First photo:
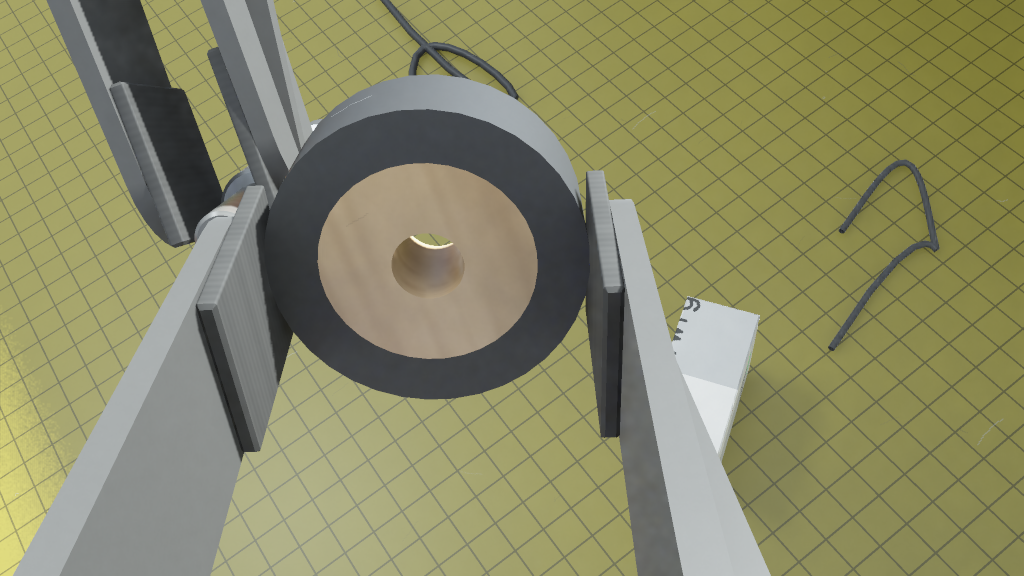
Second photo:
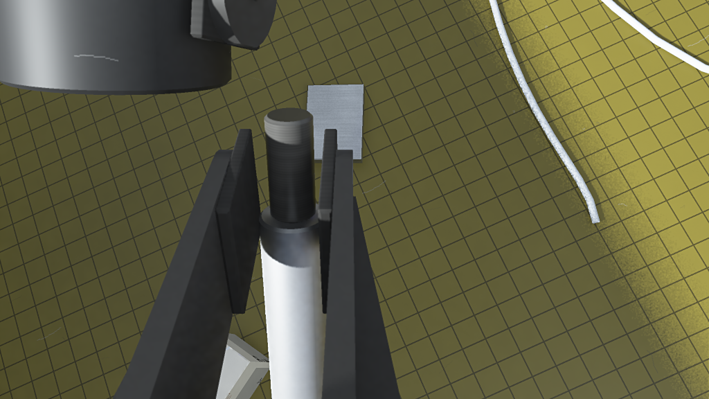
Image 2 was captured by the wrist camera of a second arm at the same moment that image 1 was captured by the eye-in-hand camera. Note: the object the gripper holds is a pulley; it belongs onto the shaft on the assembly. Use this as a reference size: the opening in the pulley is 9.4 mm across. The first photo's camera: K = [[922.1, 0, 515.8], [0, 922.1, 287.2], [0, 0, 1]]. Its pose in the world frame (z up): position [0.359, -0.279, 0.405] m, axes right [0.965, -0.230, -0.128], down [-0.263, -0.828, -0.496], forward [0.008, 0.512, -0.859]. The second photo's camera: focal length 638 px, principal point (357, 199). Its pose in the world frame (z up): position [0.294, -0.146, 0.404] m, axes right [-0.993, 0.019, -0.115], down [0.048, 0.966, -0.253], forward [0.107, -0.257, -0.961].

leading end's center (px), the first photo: (436, 216)
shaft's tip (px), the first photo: (223, 241)
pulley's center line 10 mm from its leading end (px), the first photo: (431, 247)
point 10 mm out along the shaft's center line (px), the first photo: (202, 260)
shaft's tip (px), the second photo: (288, 114)
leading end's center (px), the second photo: (120, 79)
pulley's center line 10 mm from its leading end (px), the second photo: (117, 25)
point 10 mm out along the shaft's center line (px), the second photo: (286, 61)
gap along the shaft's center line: 4.9 mm
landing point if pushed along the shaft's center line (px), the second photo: (124, 104)
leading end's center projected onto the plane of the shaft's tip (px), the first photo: (439, 208)
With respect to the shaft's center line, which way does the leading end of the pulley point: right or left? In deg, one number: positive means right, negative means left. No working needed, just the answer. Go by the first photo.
-1
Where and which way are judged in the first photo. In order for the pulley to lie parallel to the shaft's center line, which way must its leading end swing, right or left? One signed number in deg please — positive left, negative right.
-1
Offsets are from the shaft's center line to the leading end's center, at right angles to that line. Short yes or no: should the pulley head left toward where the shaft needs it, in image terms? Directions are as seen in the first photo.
Yes
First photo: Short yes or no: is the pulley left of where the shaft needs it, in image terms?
No
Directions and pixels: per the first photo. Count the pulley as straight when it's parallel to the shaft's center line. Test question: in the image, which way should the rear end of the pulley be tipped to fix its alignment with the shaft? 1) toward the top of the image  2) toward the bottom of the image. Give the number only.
1
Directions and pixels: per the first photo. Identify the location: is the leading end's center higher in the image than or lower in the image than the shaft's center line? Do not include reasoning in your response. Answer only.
higher
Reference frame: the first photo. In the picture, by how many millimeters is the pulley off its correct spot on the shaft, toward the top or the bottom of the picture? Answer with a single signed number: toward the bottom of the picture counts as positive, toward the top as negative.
-5.1 mm
